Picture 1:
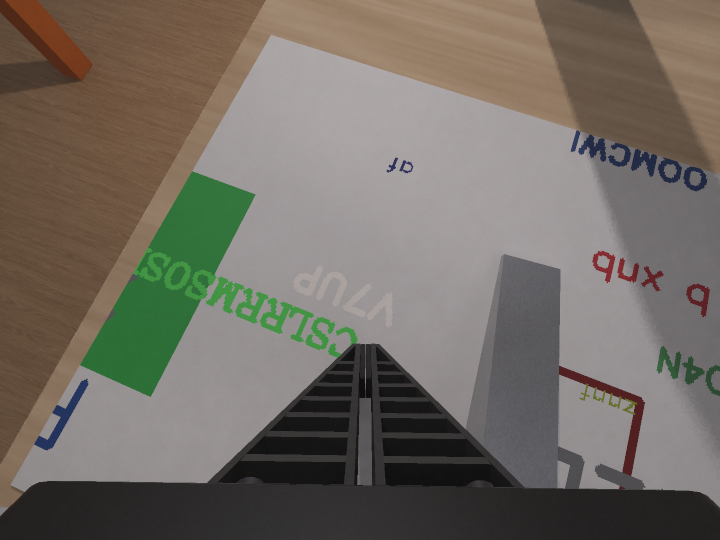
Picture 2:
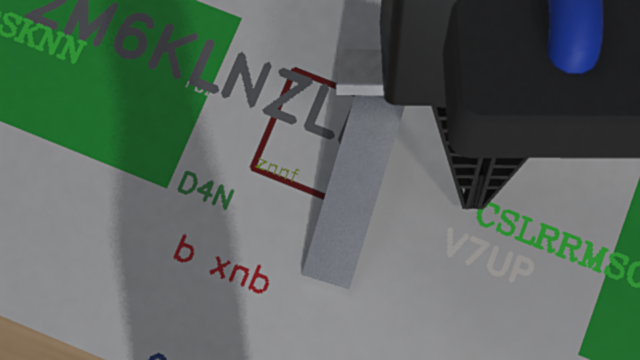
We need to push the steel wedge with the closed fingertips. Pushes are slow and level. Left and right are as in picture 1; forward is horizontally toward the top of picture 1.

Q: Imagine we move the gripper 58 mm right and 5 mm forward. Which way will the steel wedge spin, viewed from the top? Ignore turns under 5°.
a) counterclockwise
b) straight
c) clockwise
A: c
